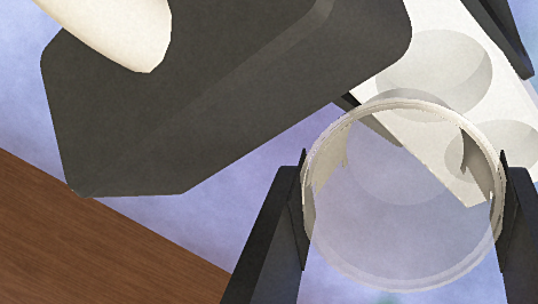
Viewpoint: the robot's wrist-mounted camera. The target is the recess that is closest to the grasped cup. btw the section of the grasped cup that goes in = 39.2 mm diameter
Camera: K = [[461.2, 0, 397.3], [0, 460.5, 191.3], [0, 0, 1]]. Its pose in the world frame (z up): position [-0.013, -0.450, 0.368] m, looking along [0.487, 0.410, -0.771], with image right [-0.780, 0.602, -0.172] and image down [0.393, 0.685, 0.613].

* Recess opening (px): (433, 80)
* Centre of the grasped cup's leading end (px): (404, 150)
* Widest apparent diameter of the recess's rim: 118 px
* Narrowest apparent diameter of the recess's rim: 92 px
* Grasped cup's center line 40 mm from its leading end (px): (402, 197)
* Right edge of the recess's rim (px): (492, 74)
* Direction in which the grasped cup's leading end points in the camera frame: [0.03, -0.36, 0.93]
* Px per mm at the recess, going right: 2.8
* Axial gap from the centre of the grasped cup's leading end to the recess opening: 34.6 mm
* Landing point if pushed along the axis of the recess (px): (401, 79)
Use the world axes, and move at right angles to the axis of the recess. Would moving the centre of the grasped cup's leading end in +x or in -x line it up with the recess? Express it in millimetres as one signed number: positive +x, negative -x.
-8.8
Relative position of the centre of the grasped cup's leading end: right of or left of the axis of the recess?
Left
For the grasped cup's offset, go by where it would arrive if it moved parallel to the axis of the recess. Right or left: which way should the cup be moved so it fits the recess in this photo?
right
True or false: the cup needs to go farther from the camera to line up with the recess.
True
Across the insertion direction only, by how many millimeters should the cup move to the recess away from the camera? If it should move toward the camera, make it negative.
+1.9 mm
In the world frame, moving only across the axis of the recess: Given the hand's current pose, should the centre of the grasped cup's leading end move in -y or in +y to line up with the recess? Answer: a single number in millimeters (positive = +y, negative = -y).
7.6
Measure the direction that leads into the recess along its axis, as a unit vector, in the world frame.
[0.00, -0.32, -0.95]
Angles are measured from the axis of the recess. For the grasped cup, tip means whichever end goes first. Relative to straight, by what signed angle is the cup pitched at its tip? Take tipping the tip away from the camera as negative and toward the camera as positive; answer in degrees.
-32°
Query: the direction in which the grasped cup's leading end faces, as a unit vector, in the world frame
[0.29, 0.15, -0.95]
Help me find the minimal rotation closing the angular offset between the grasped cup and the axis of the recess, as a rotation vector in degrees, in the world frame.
[-27, 17, -6]
